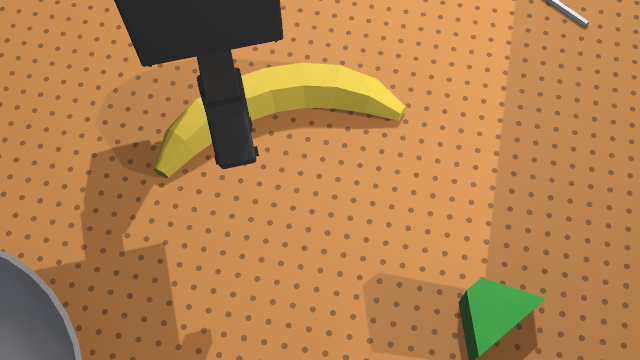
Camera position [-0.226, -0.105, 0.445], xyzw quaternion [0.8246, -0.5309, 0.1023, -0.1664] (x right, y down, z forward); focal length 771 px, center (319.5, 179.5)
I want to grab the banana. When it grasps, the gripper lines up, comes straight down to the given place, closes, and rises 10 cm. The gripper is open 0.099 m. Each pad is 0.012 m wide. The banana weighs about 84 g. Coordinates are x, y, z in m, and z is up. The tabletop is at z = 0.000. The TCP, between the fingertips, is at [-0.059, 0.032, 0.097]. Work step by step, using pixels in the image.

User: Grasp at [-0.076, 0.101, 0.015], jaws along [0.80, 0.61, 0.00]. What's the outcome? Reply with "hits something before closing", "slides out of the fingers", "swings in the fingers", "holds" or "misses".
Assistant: Open fingertips: [117, 50] and [137, 188]
Their height above the table: 0.015 m
Way in: clear.
Between the pads: nothing. They close 0.012 m to the side of it.
Answer: misses
